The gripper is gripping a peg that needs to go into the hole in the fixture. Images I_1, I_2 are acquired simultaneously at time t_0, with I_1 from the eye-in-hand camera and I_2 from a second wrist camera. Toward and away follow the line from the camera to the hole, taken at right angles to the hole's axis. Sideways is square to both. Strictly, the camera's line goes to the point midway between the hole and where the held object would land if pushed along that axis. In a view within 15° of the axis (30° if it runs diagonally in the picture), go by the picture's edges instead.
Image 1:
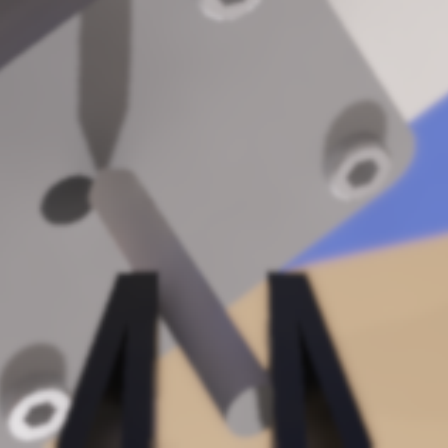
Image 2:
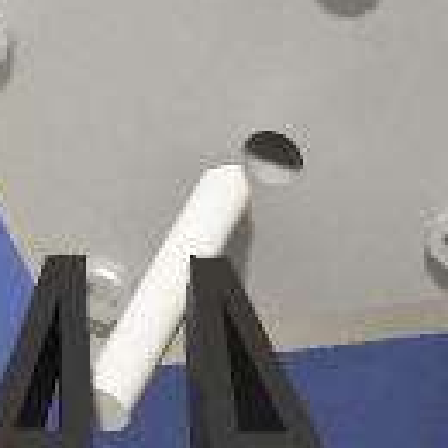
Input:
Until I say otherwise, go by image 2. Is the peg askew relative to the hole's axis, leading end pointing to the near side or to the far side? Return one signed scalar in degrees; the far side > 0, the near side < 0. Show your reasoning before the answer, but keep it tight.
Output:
If it were straight, the peg would be seen about 39° from end-on
It's seen about 44° from end-on
Its back end leans 44 - 39 = 5° to the far side, so its leading end points to the near side
=> -5
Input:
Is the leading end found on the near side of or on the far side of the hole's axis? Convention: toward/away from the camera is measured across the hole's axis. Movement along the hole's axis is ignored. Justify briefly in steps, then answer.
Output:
Image 2: leading end at (236, 169), hole at (272, 157)
Image 1: leading end at (103, 173), hole at (70, 200)
Let g be the gap along the axis, d the offset away from image 2's camera, and s the offset to the right in image 2
s ≈ -1.9 mm
In image 2 it looks 2.2 mm out along the axis: 0.62 g + 0.78 d + 0.01 s = 2.2
In image 1 it looks -0.5 mm out along the axis: 0.71 g - 0.55 d - 0.44 s = -0.5
Solving: g = 0.2 mm, d = 2.7 mm
=> Far side
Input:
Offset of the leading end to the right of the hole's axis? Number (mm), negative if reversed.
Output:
-1.9
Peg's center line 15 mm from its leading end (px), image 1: (179, 293)
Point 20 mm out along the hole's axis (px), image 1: (170, 390)
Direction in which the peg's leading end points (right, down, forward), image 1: [-0.40, -0.36, 0.84]
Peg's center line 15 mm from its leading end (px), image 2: (165, 295)
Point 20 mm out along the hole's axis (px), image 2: (180, 311)
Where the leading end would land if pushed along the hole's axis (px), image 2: (237, 168)
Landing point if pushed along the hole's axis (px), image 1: (102, 172)
